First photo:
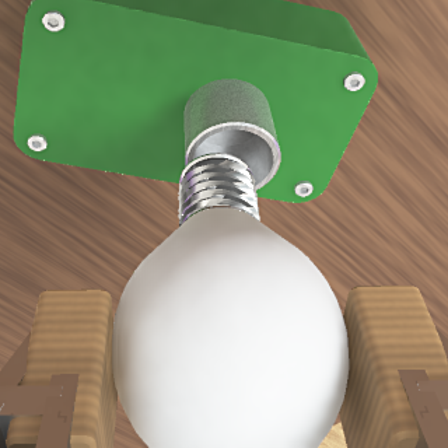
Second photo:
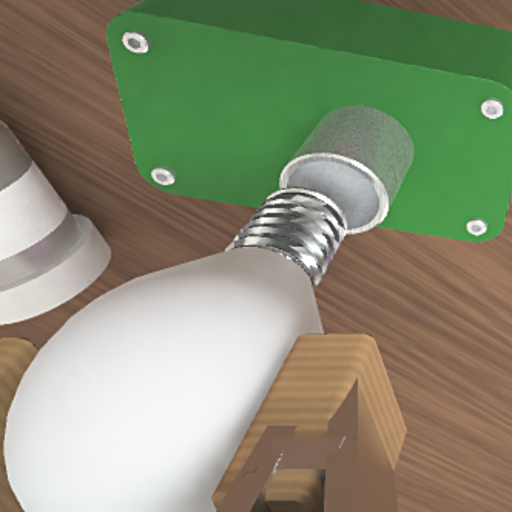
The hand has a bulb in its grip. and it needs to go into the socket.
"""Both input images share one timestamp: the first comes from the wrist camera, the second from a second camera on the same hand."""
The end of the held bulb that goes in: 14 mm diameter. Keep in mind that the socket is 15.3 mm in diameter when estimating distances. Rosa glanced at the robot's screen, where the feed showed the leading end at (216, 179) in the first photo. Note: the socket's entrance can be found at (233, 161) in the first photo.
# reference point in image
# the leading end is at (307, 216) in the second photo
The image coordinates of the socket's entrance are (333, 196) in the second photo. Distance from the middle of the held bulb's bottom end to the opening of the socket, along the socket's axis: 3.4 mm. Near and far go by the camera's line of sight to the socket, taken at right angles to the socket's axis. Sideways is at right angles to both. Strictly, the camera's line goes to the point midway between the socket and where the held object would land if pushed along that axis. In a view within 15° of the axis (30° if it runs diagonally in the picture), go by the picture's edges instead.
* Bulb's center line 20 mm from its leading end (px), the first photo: (222, 268)
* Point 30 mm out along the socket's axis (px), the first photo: (251, 299)
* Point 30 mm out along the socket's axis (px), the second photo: (239, 348)
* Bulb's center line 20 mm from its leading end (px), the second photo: (241, 314)
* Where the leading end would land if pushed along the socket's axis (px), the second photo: (316, 202)
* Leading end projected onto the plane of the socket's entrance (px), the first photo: (215, 167)
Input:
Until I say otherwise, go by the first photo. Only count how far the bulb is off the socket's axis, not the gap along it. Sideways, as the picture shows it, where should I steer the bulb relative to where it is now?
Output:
Further right
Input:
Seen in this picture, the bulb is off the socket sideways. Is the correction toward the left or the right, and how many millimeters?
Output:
Toward the right, 3.5 mm
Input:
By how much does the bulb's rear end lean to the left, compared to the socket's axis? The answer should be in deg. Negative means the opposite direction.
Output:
1
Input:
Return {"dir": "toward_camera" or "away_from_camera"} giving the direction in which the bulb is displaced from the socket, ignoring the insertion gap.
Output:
{"dir": "away_from_camera"}
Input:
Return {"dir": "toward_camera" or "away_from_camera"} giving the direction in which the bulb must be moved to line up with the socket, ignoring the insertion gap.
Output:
{"dir": "toward_camera"}
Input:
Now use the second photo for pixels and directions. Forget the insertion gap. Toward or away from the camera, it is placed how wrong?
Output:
Too far away from the camera
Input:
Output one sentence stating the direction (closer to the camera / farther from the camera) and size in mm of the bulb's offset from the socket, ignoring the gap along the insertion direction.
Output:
The bulb is 3.0 mm farther from the camera.
